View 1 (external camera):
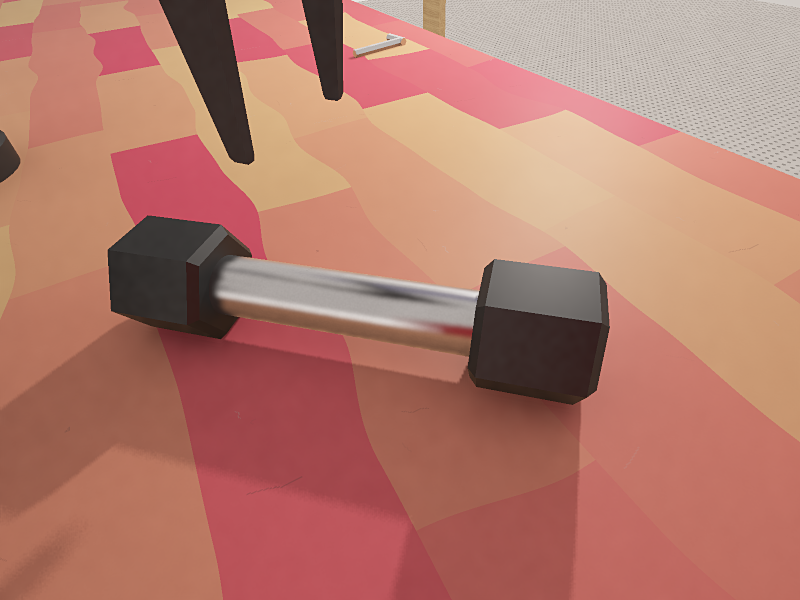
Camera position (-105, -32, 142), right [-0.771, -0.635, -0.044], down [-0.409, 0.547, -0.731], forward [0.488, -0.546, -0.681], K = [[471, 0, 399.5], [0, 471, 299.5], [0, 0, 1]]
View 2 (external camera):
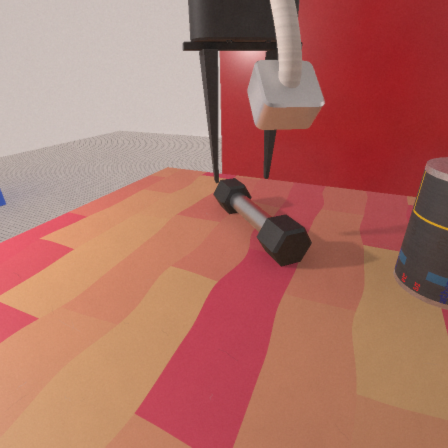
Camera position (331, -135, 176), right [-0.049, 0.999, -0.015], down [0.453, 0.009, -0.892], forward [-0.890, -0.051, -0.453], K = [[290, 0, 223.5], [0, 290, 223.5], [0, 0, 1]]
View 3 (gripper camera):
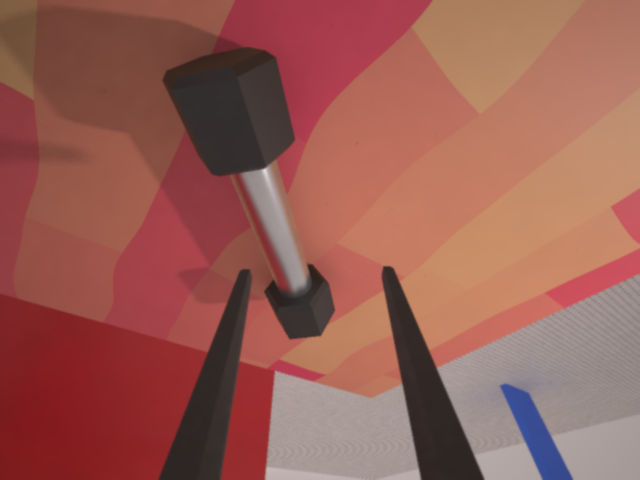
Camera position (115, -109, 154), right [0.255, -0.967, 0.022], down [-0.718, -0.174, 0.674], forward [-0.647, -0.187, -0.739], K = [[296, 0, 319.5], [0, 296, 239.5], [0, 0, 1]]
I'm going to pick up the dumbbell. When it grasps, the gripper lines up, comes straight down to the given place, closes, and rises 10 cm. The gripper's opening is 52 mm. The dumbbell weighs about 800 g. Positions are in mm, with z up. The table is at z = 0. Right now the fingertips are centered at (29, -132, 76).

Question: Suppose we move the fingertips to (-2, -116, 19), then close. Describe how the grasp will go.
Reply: It's held firmly, and lifts cleanly.

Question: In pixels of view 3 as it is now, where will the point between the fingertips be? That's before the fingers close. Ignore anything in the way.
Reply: (276, 229)

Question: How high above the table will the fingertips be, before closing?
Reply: 19 mm
